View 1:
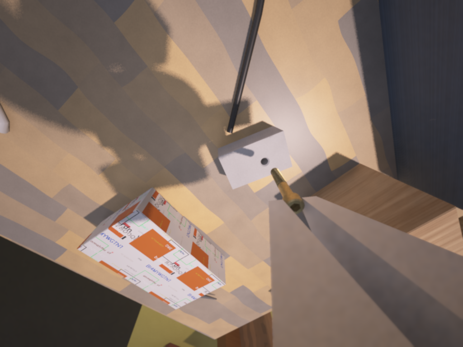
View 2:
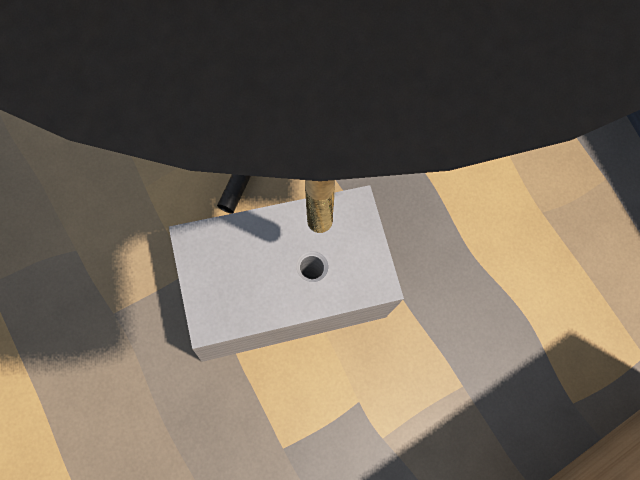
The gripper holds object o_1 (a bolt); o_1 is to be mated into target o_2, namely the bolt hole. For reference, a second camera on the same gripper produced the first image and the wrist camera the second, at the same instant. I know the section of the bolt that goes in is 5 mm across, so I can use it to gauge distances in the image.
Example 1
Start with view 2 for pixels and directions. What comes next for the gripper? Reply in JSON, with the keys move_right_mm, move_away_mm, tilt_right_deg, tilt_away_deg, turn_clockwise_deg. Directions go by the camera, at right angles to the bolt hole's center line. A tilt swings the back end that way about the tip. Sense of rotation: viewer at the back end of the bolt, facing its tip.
{"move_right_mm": 0.9, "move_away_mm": -2.5, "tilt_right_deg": 5, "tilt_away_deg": 2, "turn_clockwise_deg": 0}
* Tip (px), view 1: (274, 171)
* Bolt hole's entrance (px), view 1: (264, 161)
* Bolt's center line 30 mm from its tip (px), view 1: (291, 201)
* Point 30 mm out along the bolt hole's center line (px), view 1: (279, 181)
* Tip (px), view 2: (319, 221)
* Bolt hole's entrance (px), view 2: (312, 266)
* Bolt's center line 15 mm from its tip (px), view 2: (319, 191)
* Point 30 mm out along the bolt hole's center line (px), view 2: (324, 221)
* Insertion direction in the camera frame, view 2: [-0.09, 0.31, 0.95]
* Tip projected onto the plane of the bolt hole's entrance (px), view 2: (311, 255)
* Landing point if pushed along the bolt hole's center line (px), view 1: (264, 158)

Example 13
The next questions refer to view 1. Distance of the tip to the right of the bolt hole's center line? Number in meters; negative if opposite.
-0.0006
